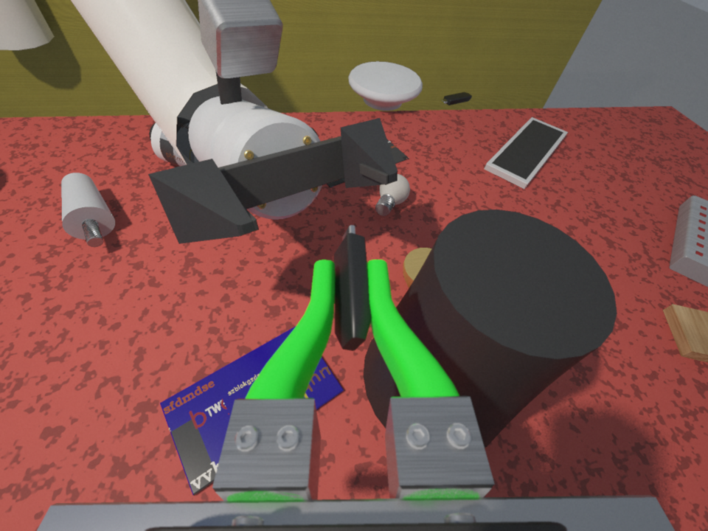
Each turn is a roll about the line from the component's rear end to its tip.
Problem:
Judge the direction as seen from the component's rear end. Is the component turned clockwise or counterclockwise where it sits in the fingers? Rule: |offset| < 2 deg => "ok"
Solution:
Clockwise
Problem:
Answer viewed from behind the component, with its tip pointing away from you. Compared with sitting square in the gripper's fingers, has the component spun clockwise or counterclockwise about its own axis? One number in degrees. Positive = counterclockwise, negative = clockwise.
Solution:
-25
